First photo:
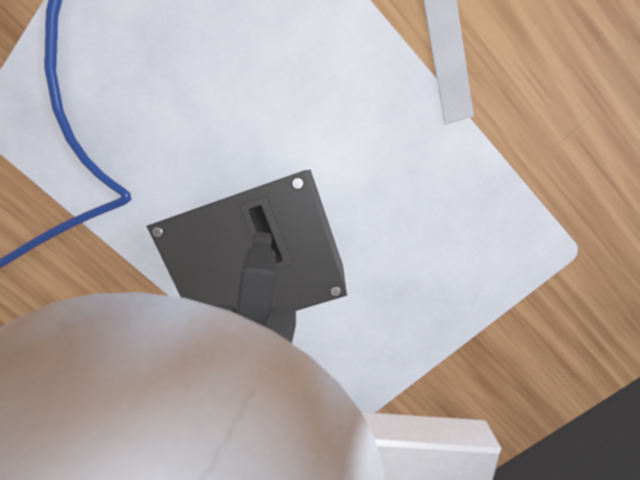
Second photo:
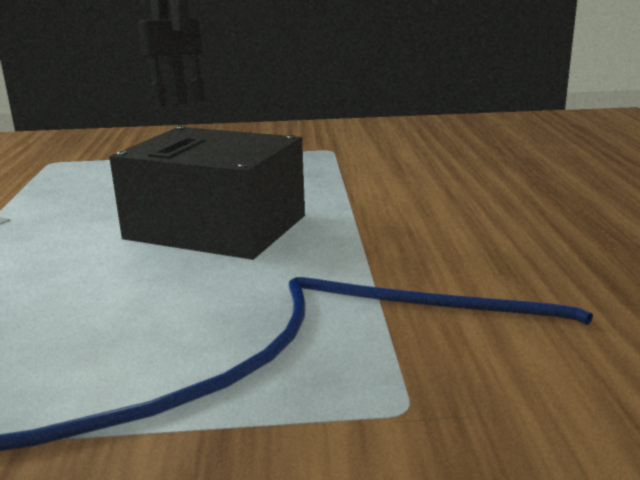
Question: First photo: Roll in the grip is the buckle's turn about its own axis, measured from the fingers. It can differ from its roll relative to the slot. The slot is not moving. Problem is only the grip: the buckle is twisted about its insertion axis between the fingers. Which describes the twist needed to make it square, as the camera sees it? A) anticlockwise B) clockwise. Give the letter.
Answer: A

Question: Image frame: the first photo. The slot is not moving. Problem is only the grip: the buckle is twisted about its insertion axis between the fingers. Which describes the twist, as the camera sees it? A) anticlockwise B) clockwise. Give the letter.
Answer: B

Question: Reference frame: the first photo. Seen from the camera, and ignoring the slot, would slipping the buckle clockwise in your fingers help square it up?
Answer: No

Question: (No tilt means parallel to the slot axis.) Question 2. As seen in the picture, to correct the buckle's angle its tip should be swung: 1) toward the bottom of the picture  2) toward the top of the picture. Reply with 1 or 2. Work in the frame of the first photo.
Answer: 1

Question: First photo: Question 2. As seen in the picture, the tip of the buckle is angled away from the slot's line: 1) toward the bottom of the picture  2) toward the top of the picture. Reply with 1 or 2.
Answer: 2

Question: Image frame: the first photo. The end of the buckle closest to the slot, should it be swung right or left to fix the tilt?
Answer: It should be swung right.

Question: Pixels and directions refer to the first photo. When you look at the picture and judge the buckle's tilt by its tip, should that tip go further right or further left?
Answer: The tip should go further right.

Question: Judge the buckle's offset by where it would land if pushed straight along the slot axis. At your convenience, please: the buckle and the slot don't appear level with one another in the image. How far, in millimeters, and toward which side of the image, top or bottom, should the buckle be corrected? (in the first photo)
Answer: Toward the top, 7.0 mm

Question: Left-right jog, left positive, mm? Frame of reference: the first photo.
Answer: 1.4 mm

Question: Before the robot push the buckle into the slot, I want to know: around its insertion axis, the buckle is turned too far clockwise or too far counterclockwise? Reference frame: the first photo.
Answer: Too far clockwise

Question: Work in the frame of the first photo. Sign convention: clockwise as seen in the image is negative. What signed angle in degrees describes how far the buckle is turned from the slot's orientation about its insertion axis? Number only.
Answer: -30
